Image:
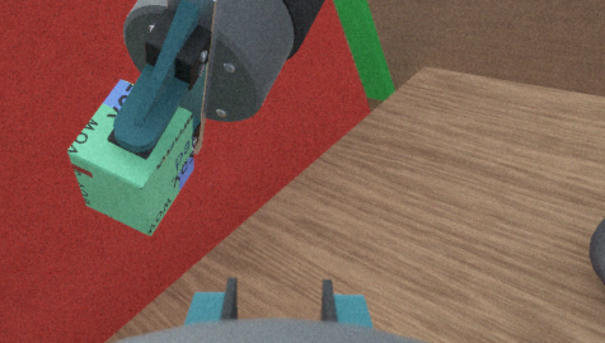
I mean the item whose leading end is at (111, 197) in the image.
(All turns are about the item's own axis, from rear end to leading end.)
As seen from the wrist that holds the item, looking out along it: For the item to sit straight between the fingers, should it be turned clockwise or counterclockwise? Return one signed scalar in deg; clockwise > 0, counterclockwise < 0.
-6.2
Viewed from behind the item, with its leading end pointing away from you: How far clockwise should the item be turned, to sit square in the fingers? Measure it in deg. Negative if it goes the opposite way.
-6.2
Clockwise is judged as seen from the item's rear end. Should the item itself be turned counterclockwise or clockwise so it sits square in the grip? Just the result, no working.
counterclockwise
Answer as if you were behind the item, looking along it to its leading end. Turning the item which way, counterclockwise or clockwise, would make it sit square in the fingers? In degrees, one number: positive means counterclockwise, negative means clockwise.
6.2
